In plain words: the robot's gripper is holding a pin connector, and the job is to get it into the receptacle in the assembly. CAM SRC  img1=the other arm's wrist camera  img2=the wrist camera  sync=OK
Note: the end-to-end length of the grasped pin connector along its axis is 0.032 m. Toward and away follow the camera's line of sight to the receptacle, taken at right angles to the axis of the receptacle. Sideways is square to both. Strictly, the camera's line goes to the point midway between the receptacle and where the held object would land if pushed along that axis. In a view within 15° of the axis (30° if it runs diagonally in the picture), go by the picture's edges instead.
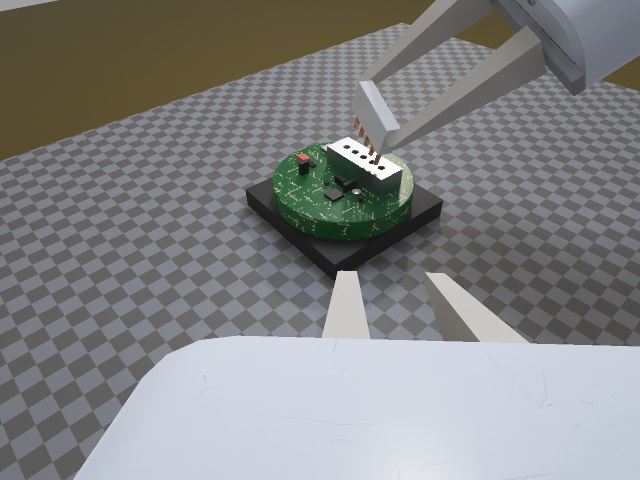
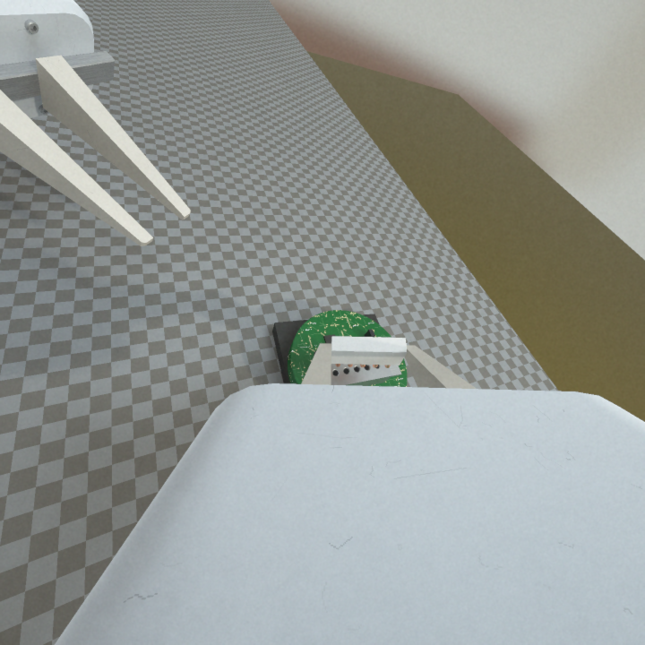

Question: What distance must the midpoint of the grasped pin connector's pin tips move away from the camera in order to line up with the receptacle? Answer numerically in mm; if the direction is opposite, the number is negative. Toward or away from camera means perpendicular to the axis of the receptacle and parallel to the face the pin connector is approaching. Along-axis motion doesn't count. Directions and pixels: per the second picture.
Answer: 1
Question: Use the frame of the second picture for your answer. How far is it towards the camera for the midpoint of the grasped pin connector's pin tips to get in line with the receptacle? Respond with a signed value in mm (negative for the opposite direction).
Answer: -1
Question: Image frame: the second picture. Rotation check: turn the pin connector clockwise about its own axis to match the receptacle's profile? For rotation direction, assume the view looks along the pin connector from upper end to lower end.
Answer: No
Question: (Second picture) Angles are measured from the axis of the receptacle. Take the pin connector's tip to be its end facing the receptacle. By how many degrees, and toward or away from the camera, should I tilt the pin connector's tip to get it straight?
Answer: 14.6 degrees, toward the camera.
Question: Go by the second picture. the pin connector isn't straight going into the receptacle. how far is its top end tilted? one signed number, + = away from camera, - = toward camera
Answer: -14.6°
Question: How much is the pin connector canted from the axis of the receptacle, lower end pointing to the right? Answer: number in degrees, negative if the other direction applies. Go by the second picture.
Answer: 10.2
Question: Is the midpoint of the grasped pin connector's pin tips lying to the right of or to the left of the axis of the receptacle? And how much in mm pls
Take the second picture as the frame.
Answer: 1 mm right
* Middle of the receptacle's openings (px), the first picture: [363, 156]
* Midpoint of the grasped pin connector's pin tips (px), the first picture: [365, 144]
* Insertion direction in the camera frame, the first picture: [0.01, 0.74, 0.67]
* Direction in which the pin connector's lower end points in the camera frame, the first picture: [-0.16, 0.54, 0.83]
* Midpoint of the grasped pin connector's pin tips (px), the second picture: [362, 365]
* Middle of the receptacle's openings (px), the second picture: [357, 368]
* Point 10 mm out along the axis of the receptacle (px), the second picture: [362, 362]
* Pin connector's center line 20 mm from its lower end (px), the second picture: [366, 352]
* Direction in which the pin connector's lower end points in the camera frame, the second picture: [0.01, 0.49, 0.87]
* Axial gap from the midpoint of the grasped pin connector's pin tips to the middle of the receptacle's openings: 8 mm
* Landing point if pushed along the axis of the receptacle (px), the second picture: [357, 370]
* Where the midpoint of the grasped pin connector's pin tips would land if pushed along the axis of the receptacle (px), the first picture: [364, 156]
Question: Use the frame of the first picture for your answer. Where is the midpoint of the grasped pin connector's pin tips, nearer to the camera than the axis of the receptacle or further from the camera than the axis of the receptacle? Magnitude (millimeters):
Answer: 1 mm further
